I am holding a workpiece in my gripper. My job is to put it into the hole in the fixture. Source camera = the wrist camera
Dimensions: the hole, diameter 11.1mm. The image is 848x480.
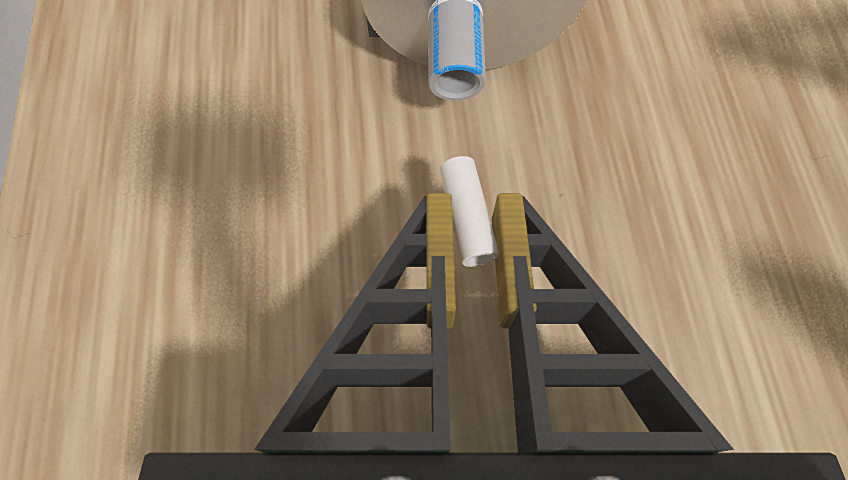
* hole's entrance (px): [457, 84]
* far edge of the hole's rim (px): [457, 96]
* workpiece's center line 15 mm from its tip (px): [469, 216]
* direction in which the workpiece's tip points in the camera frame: [-0.19, -0.91, 0.38]
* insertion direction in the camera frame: [0.00, -0.95, 0.30]
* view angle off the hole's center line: 54°
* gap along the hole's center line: 2.6 cm
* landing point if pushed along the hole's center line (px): [455, 83]

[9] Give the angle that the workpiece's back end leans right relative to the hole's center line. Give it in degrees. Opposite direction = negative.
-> 11

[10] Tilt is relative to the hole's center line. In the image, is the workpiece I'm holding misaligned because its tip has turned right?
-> No

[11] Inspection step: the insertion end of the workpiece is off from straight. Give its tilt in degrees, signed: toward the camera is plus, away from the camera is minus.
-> -4°

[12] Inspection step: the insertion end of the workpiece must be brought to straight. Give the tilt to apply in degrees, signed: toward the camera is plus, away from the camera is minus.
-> 4°

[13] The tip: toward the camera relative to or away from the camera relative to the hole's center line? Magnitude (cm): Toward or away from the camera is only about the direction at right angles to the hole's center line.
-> toward, 0.1 cm

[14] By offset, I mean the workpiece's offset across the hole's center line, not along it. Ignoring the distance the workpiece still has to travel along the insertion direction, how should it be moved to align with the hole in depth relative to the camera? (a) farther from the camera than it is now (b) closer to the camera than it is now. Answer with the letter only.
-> a

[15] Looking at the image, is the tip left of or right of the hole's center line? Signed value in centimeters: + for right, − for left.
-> -0.1
